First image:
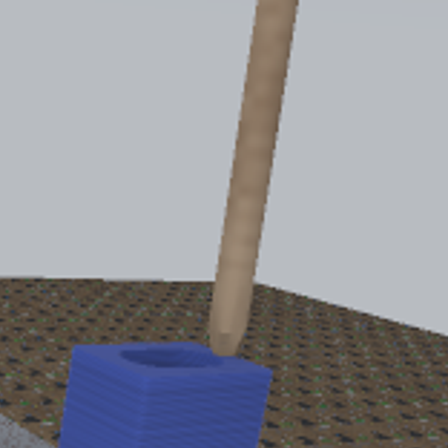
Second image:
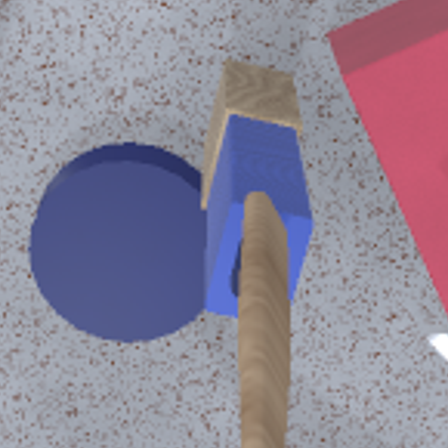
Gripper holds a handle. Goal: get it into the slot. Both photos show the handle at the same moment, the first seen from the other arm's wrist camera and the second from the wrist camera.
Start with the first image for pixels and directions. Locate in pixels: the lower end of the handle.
(223, 351)
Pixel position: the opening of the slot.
(172, 358)
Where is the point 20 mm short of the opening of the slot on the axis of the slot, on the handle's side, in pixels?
(195, 225)
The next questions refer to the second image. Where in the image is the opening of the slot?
(258, 266)
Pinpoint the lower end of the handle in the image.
(266, 212)
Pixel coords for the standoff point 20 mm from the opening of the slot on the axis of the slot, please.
(261, 307)
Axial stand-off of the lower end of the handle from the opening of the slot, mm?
0 mm
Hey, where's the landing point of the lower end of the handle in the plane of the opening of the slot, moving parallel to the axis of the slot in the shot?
(266, 211)
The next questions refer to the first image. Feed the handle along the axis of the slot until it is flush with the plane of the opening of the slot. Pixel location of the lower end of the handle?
(223, 353)
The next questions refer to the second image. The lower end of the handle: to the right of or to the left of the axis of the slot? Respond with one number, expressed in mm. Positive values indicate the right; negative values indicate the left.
2
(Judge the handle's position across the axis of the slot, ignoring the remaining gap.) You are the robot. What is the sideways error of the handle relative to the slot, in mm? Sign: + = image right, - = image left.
+2 mm
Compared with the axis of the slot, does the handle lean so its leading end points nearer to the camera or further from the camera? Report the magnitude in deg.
Further, 1°
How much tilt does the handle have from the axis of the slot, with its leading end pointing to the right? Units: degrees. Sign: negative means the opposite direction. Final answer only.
2
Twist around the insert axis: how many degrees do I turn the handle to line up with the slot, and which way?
40°, clockwise
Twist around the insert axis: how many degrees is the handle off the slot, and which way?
40°, counterclockwise
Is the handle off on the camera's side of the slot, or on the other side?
the camera's side
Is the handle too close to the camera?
Yes.
